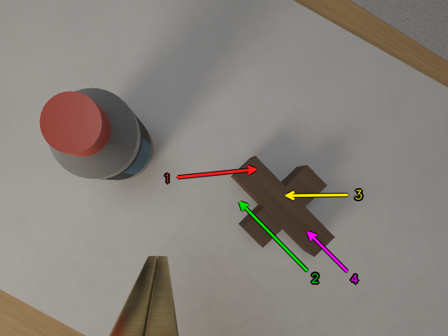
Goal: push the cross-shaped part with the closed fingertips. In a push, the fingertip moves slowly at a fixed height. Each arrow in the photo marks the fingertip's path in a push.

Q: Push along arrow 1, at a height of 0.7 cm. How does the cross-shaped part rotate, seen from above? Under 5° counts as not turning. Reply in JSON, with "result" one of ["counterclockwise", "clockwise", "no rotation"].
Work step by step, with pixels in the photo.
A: The push goes from (178, 177) to (255, 169).
In the photo, it goes mostly right.
The center of mass is at (280, 205).
The push's line passes above the center of mass.
Pushing right, above the center of mass, turns it clockwise.
Answer: {"result": "clockwise"}
